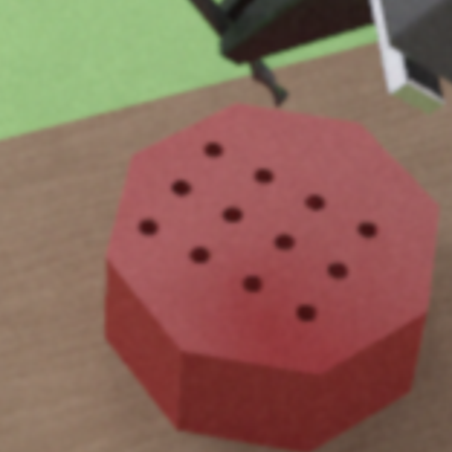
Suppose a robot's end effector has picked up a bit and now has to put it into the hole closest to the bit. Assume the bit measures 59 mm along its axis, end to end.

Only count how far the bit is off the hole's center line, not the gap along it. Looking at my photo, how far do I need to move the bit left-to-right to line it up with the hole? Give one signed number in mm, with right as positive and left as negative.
-3 mm
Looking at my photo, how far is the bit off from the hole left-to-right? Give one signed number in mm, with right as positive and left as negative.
+3 mm
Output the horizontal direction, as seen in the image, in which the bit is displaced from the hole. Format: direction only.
right
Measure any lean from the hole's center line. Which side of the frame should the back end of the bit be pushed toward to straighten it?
Right
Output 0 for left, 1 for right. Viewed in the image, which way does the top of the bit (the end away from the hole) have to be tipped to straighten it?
1
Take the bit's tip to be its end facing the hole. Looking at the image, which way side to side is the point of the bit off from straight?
Right
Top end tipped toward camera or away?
toward
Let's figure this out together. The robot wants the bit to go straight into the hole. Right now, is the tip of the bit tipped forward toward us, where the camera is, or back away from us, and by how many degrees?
Back away from us, 7 degrees.
